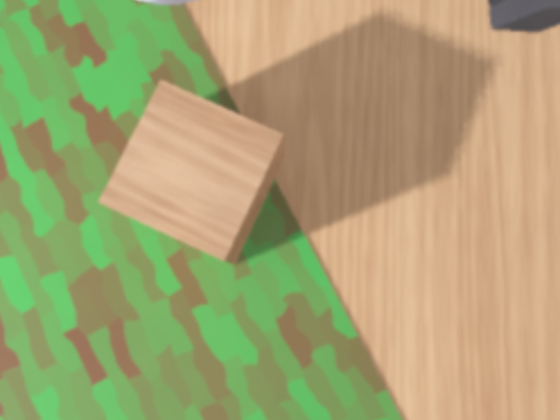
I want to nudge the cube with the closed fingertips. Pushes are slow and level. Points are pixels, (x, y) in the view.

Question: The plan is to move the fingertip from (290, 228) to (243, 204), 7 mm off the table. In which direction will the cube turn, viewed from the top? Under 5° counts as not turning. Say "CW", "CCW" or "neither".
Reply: neither
